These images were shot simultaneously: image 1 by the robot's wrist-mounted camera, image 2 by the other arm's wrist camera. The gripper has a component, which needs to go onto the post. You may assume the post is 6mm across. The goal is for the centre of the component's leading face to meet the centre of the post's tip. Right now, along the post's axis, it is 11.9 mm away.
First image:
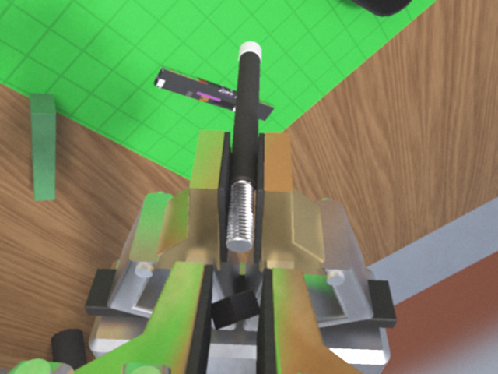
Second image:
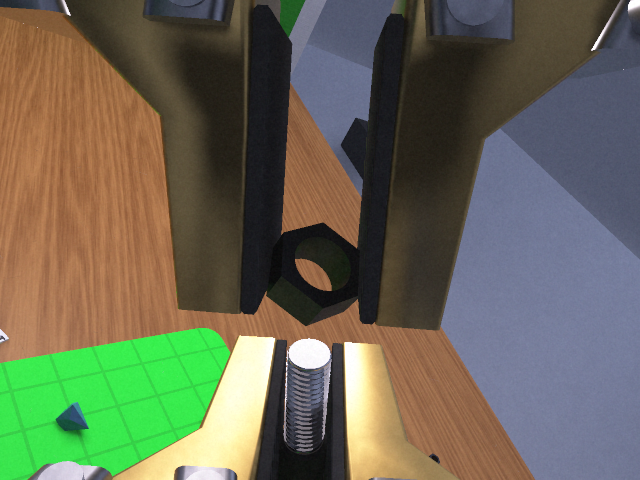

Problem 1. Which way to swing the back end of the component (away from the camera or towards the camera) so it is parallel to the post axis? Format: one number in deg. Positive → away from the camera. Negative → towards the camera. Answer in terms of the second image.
22

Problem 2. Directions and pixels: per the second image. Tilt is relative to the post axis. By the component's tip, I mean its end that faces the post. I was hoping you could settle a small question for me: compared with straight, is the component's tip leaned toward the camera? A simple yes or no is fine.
No

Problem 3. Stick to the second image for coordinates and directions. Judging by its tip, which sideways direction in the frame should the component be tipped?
Right

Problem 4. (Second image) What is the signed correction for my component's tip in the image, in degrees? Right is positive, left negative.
21°

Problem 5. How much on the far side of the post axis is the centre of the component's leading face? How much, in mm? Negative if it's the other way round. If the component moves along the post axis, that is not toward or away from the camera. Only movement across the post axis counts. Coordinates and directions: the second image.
-0.8

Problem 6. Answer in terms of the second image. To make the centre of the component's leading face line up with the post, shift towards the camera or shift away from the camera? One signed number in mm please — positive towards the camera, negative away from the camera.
-0.8
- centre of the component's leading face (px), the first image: [231, 297]
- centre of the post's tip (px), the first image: [239, 246]
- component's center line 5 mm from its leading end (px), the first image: [239, 321]
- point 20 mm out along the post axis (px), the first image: [234, 334]
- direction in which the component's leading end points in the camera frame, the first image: [-0.33, -0.90, 0.29]
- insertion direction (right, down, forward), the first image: [0.03, -0.76, 0.64]
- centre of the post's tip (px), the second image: [309, 353]
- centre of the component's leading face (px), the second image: [305, 283]
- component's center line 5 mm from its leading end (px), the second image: [322, 263]
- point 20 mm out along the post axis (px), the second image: [318, 222]
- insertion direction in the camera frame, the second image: [-0.06, 0.84, 0.54]
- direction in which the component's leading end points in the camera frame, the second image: [-0.40, 0.51, 0.76]
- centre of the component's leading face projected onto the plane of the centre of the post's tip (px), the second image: [301, 357]
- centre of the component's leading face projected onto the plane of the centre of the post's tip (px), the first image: [234, 247]
